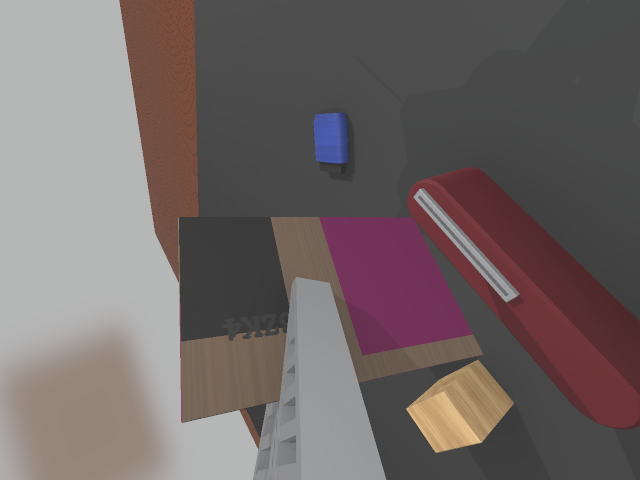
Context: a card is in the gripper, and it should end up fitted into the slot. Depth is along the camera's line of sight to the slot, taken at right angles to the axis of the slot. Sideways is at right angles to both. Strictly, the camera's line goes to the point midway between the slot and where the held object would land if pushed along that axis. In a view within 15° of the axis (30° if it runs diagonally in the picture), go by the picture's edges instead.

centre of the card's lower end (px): [443, 277]
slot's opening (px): [459, 242]
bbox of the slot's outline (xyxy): [419, 196, 507, 294]
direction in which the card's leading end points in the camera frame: [0.92, -0.02, 0.38]
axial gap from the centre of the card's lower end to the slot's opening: 29.5 mm
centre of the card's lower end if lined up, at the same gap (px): [417, 263]
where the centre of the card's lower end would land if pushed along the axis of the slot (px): [485, 253]
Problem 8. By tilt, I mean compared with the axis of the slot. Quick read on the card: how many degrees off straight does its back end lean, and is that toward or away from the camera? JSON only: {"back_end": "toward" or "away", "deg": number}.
{"back_end": "away", "deg": 4}
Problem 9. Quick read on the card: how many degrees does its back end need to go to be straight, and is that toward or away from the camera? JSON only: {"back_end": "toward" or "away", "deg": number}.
{"back_end": "toward", "deg": 4}
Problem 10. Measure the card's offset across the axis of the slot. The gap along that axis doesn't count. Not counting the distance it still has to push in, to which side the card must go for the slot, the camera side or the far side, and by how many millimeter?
To the far side, 7.1 mm.
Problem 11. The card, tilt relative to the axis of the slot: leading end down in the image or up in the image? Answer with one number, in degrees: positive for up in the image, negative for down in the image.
-18
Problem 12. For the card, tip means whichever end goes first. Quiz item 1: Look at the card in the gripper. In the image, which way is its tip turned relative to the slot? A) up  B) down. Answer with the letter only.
B
